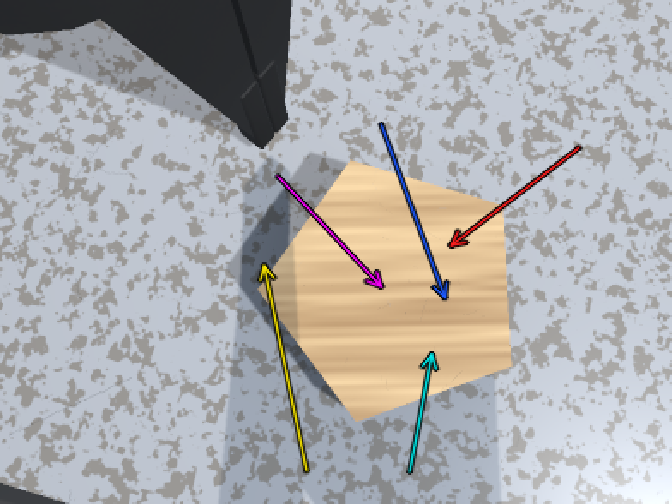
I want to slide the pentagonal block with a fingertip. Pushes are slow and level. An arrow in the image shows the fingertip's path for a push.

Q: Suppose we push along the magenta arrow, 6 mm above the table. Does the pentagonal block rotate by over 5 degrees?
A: No
